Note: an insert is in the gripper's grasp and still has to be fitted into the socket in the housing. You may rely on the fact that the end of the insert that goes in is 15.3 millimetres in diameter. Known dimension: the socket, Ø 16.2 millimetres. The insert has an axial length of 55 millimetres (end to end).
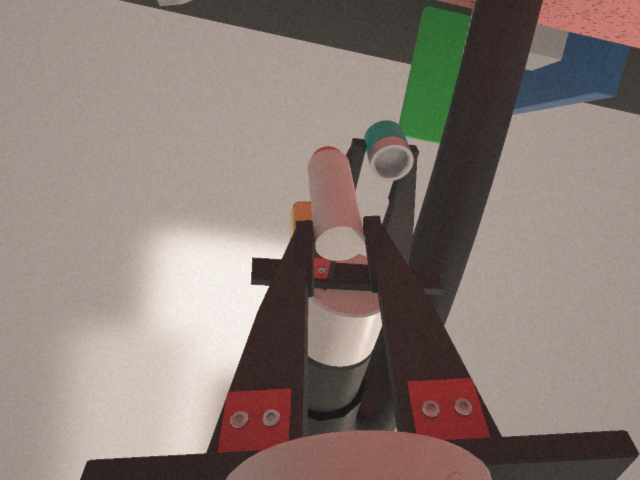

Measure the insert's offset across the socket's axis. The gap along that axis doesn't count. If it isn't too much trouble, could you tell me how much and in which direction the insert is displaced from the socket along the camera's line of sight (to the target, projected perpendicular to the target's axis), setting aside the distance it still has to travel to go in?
12.2 mm toward the camera
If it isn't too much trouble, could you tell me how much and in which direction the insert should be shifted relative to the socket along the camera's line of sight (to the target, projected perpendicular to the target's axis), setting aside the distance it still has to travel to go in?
12.2 mm away from the camera
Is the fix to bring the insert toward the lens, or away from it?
Away from the lens, 12.2 mm.
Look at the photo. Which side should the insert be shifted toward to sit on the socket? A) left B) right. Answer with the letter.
B
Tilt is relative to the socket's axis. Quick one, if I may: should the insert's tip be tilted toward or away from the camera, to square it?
Away
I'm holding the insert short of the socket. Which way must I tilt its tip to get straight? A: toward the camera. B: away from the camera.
B
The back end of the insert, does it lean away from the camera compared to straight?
Yes
